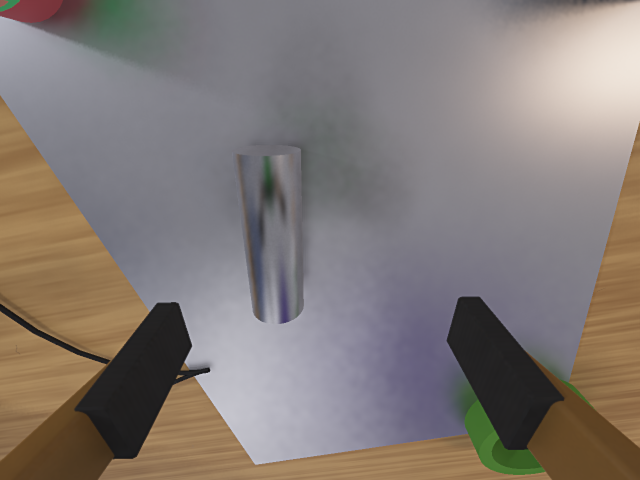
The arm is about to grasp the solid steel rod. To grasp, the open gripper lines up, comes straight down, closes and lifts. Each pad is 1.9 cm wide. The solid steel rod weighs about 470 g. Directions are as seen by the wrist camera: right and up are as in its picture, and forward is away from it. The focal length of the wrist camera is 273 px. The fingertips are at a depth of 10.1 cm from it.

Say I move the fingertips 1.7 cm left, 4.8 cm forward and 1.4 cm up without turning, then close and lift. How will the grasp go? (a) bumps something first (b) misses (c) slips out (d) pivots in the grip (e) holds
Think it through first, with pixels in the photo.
Open fingertips: [198, 271] and [377, 267]
Their height above the table: 1.4 cm
Way in: clear.
The fingers overlap it by 1.6 cm from their tips.
Width at the pads: 3.0 cm
Once gripped, the pads press on it head-on.
Weight: about 470 g
Center of mass: [273, 238], 1.9 cm horizontally from the middle of where it's gripped
The pads can hold that.
Answer: e
